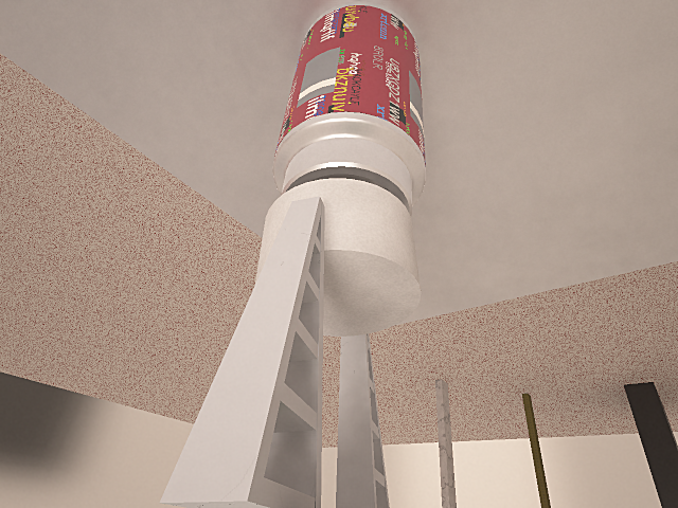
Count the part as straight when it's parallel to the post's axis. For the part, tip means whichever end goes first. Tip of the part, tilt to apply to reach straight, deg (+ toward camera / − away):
3°

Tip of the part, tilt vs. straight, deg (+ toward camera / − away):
-3°

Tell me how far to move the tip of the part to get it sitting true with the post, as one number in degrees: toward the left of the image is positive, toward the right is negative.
-4°

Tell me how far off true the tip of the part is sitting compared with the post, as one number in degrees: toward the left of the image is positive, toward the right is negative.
4°

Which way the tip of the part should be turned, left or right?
It should be turned to the right.

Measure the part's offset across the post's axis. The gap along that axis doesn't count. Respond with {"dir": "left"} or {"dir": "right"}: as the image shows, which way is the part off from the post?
{"dir": "left"}

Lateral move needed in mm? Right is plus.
2.0 mm

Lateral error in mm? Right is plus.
-2.0 mm
